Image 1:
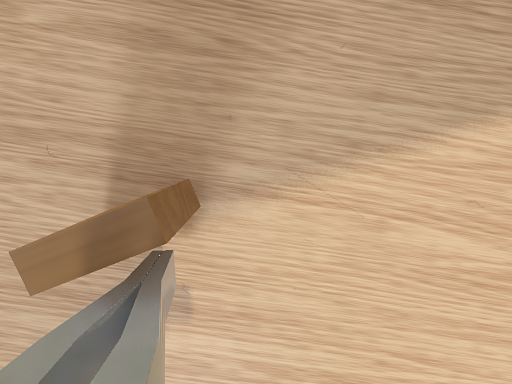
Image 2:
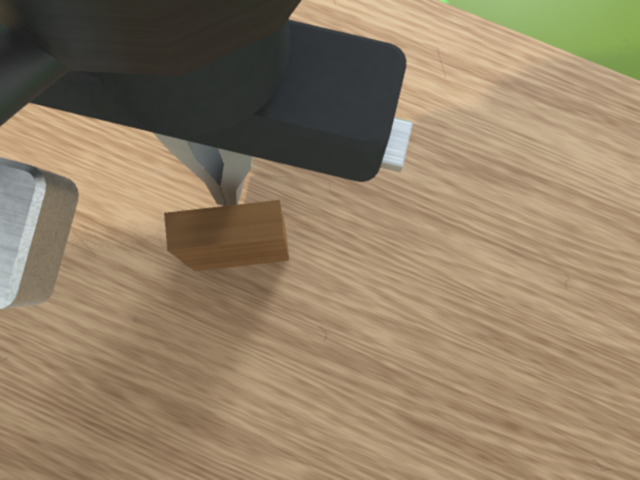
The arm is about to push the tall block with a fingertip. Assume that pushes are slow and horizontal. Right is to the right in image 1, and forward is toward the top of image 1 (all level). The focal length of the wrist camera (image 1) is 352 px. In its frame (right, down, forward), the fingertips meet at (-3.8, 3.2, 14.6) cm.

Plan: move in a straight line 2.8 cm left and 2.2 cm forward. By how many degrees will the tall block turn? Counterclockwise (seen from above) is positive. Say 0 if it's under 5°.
-42
